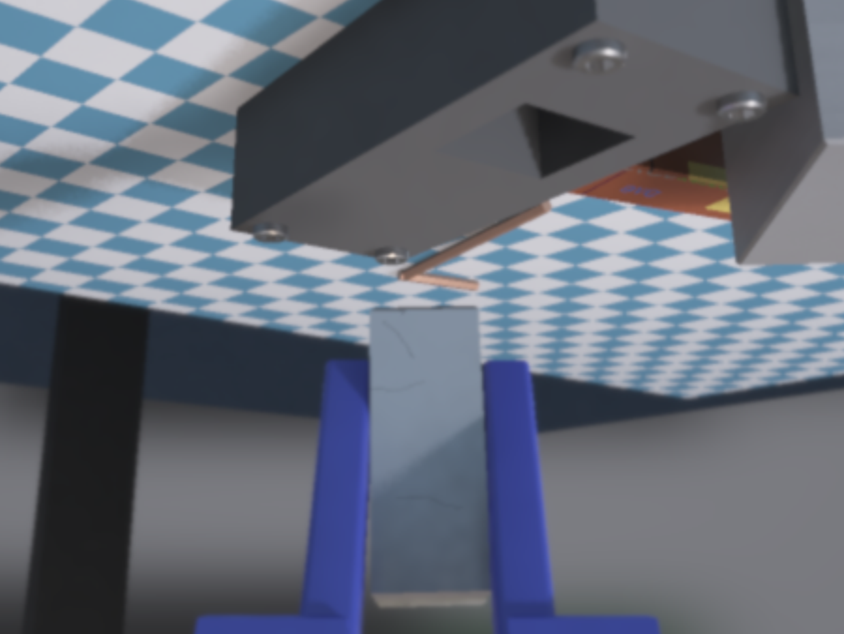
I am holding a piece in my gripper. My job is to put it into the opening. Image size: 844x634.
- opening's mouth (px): (533, 144)
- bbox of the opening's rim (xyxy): [433, 102, 636, 179]
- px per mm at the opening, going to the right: 6.7
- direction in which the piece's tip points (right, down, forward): [-0.03, -0.91, 0.42]
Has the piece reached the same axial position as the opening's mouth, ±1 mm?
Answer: no
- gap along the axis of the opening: 25.1 mm
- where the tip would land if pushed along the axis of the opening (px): (423, 161)
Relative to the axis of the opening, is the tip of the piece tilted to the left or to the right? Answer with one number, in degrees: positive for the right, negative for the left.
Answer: -1
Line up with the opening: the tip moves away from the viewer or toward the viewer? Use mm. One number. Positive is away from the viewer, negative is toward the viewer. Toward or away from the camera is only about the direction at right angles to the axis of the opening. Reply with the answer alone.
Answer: -6.0
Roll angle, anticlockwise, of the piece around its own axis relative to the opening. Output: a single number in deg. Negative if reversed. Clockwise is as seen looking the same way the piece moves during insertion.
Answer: 35
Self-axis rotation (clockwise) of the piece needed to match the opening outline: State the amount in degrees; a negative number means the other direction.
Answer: 35
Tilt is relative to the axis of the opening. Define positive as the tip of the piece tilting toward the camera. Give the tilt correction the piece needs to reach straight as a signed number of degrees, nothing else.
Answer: 4
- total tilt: 4°
